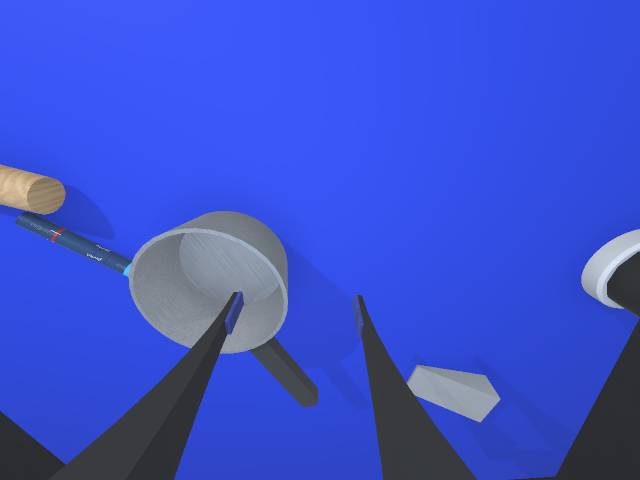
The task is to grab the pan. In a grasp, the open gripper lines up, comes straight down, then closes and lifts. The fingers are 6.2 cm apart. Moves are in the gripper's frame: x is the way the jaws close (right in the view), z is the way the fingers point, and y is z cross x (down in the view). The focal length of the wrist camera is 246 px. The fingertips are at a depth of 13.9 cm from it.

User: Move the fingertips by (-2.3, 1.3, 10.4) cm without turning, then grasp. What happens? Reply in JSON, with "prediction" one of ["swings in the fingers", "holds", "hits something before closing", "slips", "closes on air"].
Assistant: {"prediction": "swings in the fingers"}

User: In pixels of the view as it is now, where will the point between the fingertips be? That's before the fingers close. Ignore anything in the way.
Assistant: (283, 239)

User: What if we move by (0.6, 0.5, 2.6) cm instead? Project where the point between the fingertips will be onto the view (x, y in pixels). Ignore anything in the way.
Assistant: (310, 280)

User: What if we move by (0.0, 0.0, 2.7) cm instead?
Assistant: (301, 272)
